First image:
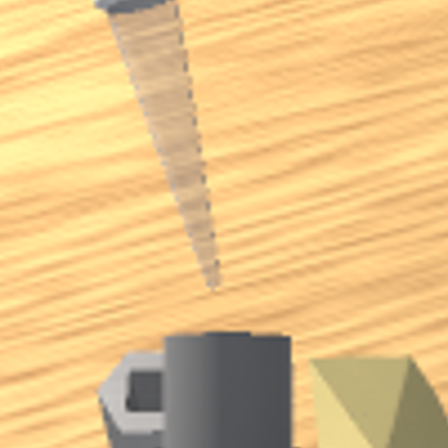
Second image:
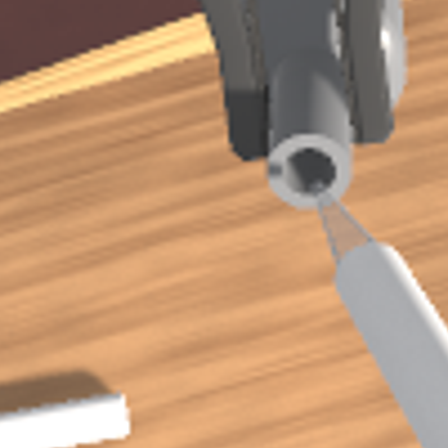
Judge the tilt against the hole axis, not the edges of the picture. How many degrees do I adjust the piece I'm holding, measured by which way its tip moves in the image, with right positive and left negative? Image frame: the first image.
-15°
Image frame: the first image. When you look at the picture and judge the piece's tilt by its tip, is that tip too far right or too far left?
The tip is too far right.
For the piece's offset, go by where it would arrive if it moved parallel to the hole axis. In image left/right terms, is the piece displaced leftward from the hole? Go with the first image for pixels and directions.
Yes
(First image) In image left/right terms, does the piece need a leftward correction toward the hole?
No
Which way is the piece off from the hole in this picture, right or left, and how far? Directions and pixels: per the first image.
Left, 1.3 mm
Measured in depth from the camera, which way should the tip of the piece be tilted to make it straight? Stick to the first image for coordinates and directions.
Toward the camera
